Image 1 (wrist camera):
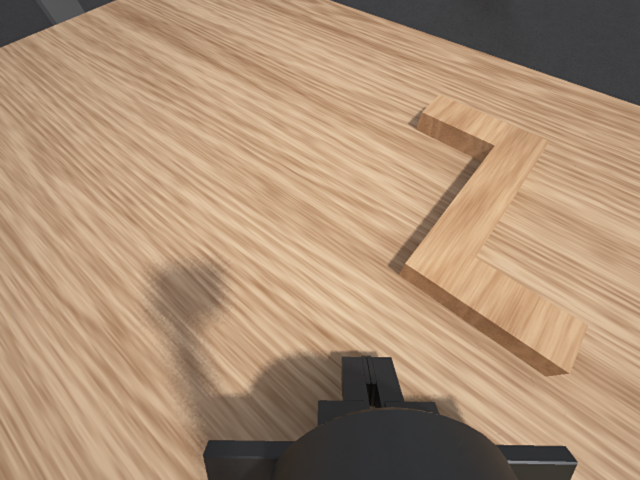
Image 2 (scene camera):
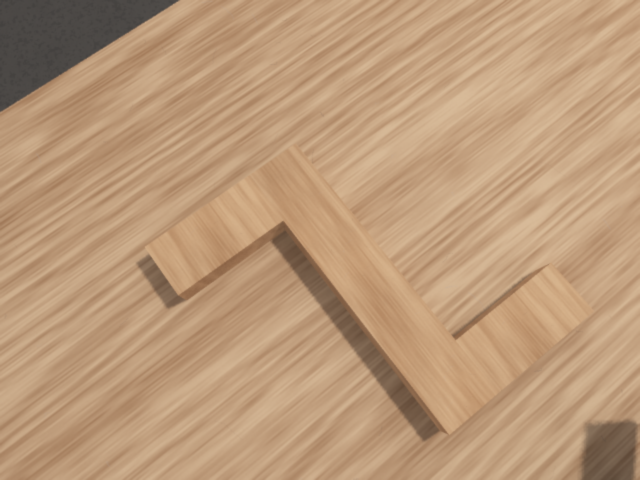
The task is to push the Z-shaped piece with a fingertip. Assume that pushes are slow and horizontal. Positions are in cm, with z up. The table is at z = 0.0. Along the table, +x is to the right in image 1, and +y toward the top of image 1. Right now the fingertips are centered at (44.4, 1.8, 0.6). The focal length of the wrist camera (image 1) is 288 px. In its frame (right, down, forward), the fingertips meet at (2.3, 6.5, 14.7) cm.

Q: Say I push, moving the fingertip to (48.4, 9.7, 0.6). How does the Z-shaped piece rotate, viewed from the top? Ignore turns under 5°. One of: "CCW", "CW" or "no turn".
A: CW
